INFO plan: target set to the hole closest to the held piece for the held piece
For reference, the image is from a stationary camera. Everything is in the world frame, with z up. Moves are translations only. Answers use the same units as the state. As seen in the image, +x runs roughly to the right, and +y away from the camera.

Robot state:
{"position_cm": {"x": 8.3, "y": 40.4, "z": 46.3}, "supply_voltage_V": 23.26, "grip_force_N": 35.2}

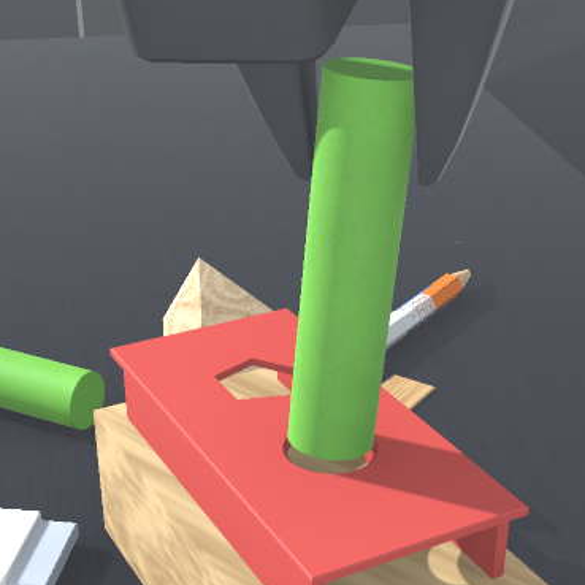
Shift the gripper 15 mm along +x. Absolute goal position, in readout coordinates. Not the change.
{"x": 9.8, "y": 40.4, "z": 46.3}

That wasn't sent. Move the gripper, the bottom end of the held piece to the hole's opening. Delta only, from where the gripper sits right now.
{"x": 0.0, "y": 0.0, "z": -0.2}
